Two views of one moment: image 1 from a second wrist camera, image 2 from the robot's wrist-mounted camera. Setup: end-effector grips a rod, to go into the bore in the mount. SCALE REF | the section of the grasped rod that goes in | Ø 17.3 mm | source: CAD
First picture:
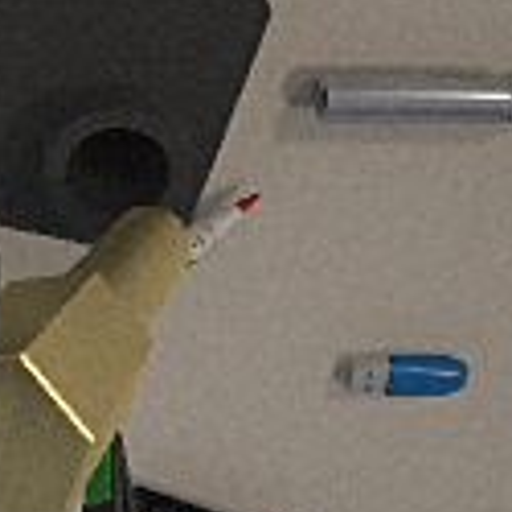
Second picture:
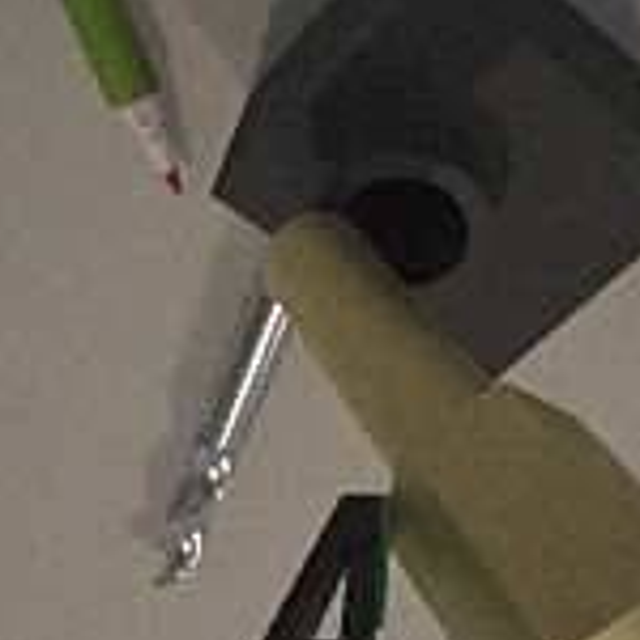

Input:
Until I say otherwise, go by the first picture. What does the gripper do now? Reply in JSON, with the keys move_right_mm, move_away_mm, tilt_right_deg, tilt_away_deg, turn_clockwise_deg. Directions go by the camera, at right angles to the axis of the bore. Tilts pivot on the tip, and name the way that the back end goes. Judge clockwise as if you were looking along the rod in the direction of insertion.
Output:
{"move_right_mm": -5.8, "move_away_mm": -14.1, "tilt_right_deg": 14, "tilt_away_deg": 23, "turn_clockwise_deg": 0}
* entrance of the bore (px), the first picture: (118, 173)
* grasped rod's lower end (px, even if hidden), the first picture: (151, 243)
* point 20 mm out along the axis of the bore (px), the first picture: (122, 232)
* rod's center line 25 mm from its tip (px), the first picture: (124, 278)
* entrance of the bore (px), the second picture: (403, 234)
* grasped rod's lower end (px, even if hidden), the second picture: (308, 255)
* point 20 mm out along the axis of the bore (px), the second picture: (396, 304)
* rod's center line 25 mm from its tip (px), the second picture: (364, 328)
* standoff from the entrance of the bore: 6 mm
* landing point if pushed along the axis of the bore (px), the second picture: (312, 235)
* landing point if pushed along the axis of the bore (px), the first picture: (150, 226)
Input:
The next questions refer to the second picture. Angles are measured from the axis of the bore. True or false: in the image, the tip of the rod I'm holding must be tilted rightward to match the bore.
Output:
True
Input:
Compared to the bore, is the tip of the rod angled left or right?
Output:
Left.
